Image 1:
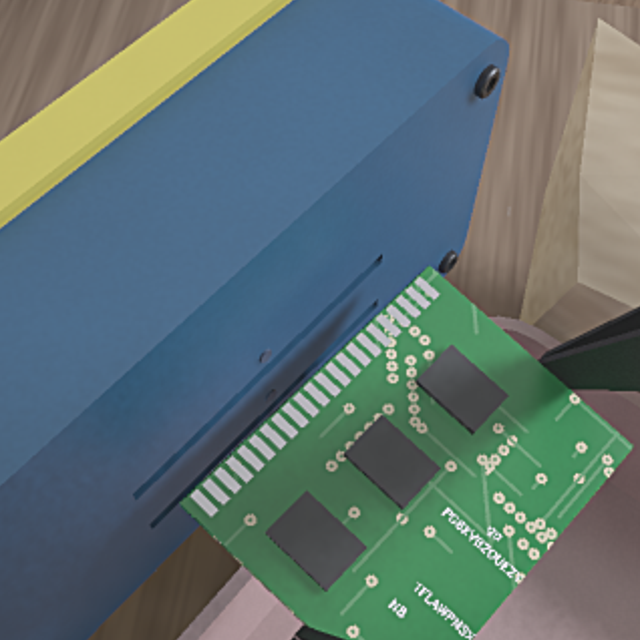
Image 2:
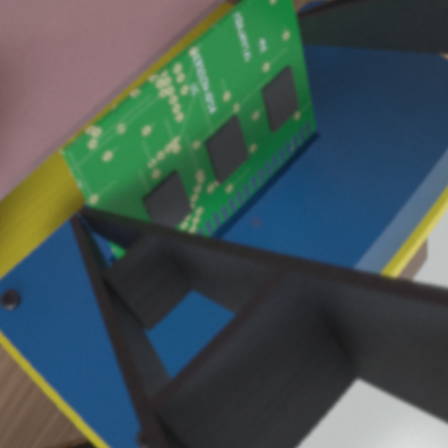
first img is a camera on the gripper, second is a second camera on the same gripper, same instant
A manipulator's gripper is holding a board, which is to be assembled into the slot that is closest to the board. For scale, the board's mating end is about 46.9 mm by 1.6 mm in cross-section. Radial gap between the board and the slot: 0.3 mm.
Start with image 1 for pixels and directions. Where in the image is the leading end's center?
(311, 377)

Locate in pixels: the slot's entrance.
(266, 370)

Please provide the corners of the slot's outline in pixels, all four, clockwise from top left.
(132, 494), (382, 253), (381, 262), (136, 500)

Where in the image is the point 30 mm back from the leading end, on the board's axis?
(485, 537)

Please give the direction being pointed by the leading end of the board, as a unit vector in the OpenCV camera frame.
[-0.73, -0.68, 0.10]

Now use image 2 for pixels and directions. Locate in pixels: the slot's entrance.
(240, 211)

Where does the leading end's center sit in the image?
(233, 208)

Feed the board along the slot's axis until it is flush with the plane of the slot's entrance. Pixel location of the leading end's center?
(235, 223)

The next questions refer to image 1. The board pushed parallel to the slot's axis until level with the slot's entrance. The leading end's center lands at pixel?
(279, 353)

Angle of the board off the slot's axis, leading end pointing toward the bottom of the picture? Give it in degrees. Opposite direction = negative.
-5

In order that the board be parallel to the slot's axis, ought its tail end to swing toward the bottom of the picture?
No

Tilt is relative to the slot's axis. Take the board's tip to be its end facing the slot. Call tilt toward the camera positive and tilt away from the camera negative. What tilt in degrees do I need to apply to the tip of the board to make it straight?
-9°

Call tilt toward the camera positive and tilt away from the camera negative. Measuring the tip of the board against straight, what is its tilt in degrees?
+9°
